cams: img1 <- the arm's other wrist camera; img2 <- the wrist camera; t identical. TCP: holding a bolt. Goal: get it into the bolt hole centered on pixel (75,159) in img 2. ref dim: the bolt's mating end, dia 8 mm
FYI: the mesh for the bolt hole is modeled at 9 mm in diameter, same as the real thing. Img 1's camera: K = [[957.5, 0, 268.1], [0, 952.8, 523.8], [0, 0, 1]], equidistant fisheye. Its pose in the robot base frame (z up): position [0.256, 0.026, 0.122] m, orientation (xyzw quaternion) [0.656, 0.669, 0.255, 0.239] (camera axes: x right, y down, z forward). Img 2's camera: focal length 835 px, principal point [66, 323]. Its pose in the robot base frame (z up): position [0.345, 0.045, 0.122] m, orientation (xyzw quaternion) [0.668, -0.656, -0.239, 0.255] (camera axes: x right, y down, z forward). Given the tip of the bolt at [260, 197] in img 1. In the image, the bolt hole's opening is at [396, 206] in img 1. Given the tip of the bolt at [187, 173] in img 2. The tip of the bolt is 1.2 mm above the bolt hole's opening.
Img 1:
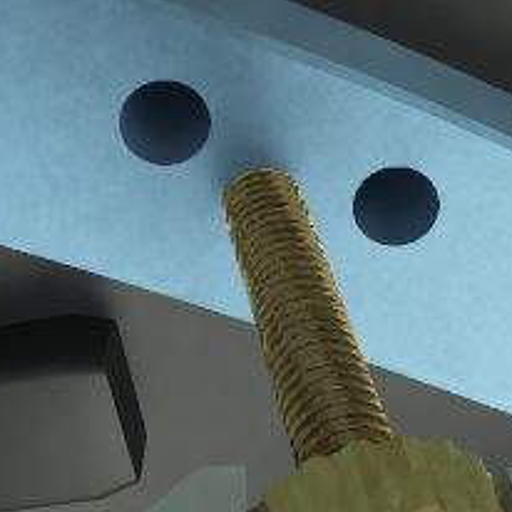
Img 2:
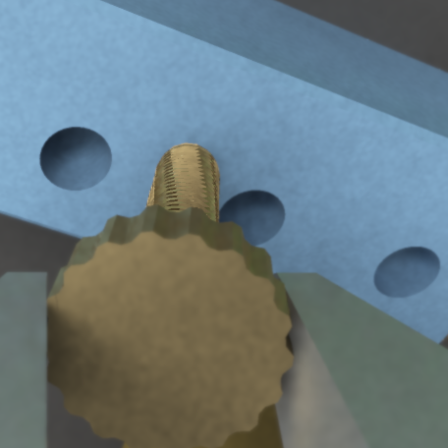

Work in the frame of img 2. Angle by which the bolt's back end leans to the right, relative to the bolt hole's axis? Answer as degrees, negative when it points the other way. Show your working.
Leading end at [187, 173]
30 mm back along its center line: [174, 267]
If it were straight, that would be at [225, 333]
The difference has a component of 43.7 px to the left
At about 10.63 px/mm, that's 43.7 / 10.63 = 4.1 mm
Its back end leans asin(4.1 / 30) = 8° that way, so its leading end points to the right
Final answer: -8
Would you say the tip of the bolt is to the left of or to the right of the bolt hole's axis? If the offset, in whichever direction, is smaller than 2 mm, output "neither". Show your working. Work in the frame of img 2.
Leading end at [187, 173], bolt hole at [75, 159]
Gap along the axis ≈ 1.2 mm
Pushed straight in, it lands at [186, 168]
Its miss has a component of 108.1 px to the right
Scale that way ≈ 8.05 px/mm
Offset = 108.1 / 8.05 = 13.4 mm
Final answer: right
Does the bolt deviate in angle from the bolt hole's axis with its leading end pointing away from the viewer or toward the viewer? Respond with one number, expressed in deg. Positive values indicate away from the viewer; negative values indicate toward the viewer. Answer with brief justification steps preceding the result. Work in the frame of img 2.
If it were straight, the bolt would be seen about 32° from end-on
It's seen about 17° from end-on
Its back end leans 32 - 17 = 15° toward the viewer, so its leading end points away from the viewer
Final answer: 15
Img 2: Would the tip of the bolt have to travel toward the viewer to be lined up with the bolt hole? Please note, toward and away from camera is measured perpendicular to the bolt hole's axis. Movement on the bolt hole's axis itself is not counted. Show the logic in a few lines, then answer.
Img 2: leading end at [187, 173], bolt hole at [75, 159]
Img 1: leading end at [260, 197], bolt hole at [396, 206]
Let g be the gap along the axis, d the offset away from img 2's camera, and s the offset to the right in img 2
s ≈ 13.4 mm
In img 2 it looks 2.4 mm out along the axis: 0.5 g + 0.86 d - 0.11 s = 2.4
In img 1 it looks -5.4 mm out along the axis: 0.39 g - 0.9 d - 0.18 s = -5.4
Solving: g = 1.2 mm, d = 3.8 mm
Final answer: yes
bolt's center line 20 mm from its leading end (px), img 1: [304, 330]
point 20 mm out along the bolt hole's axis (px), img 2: [80, 255]
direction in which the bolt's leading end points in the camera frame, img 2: [0.17, -0.45, 0.88]
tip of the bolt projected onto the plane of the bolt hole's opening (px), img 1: [259, 193]
